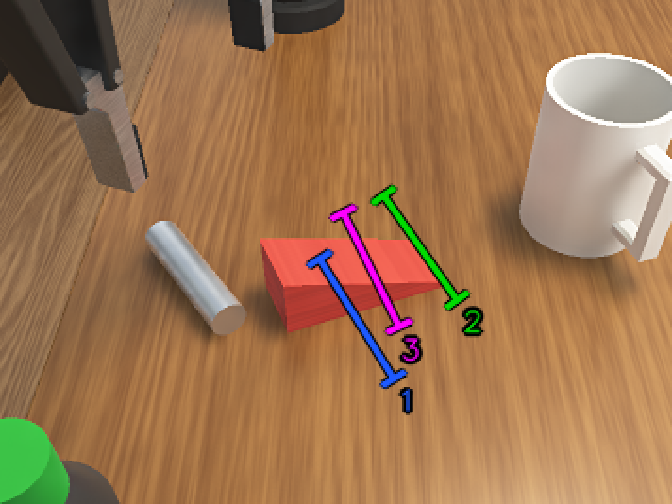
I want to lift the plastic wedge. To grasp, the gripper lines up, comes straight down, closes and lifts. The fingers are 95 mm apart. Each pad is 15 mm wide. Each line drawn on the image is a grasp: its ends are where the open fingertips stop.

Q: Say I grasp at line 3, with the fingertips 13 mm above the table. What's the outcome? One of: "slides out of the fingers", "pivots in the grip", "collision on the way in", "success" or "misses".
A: success
